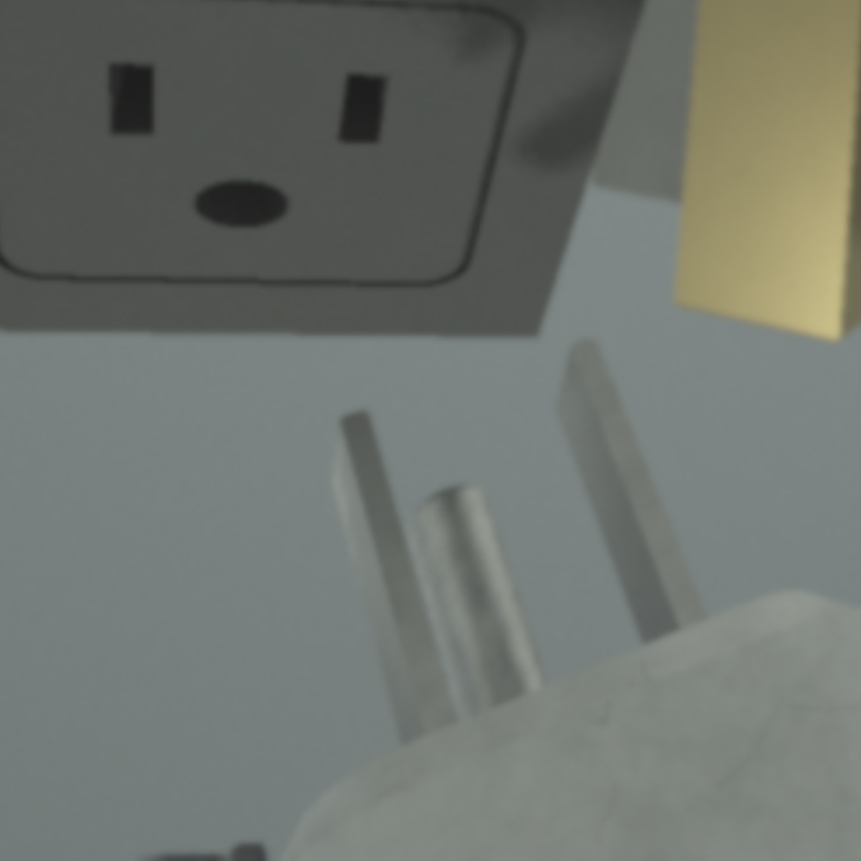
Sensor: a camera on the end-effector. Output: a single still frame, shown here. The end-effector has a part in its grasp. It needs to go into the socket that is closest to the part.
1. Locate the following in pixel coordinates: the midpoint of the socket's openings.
[245, 153]

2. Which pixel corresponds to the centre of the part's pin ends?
[454, 452]

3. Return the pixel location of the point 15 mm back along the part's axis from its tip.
[544, 733]

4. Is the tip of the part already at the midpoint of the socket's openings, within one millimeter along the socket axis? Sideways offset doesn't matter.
no

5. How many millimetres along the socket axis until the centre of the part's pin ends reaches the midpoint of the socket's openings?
14.6 mm

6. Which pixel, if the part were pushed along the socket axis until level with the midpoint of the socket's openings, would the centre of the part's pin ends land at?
[462, 209]

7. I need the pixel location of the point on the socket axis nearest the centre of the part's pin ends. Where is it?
[211, 406]

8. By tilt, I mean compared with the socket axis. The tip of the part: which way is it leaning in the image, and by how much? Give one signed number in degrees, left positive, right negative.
19°

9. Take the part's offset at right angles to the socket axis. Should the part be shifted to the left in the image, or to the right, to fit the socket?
It should be shifted to the left.

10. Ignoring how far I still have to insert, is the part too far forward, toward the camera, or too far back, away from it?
It's too far back.

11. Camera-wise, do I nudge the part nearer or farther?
nearer

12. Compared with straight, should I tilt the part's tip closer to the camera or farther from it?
Closer to the camera.

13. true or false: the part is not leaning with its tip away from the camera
false
